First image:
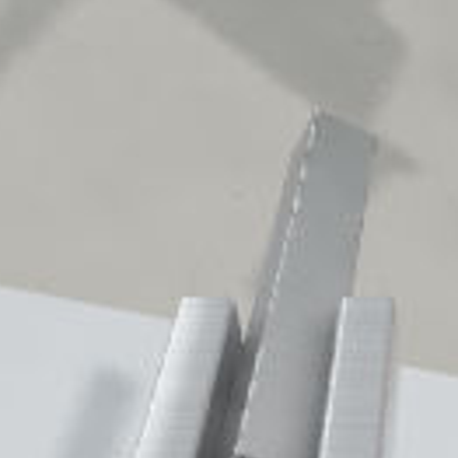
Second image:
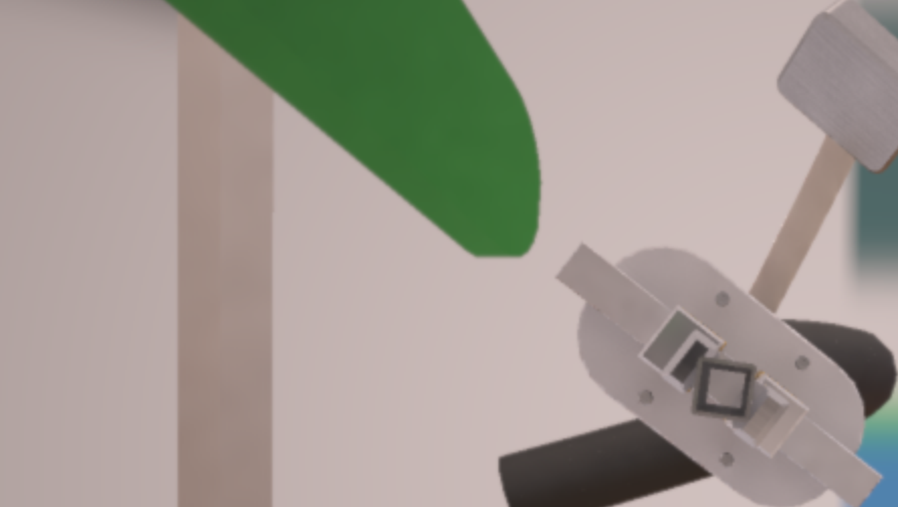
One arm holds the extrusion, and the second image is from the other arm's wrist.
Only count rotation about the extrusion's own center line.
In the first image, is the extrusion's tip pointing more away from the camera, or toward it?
away
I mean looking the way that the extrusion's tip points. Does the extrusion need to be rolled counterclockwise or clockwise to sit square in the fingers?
counterclockwise
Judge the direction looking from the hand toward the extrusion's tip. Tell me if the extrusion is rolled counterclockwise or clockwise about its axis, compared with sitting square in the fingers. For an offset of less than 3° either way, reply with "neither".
clockwise
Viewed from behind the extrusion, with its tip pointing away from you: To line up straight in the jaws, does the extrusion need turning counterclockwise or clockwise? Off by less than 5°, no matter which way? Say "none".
counterclockwise
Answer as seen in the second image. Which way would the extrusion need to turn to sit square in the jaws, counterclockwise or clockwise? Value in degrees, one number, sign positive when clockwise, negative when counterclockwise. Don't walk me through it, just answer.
29.7
